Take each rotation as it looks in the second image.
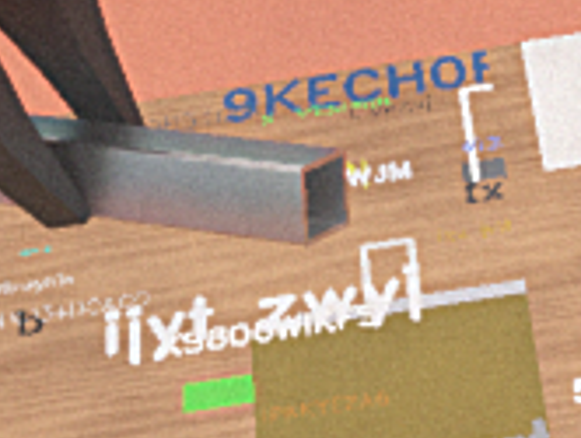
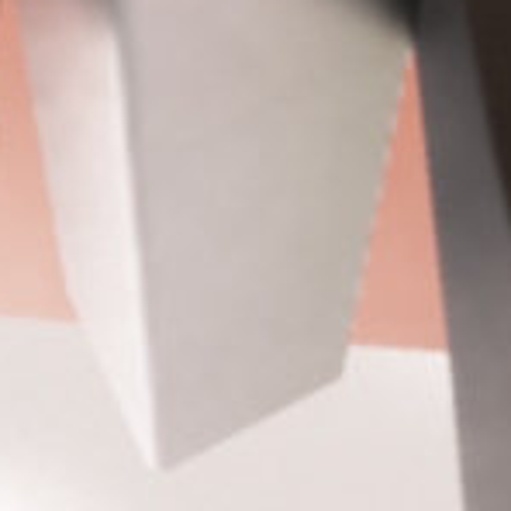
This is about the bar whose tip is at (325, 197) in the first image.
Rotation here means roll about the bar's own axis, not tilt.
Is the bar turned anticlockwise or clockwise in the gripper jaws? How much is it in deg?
27 deg anticlockwise
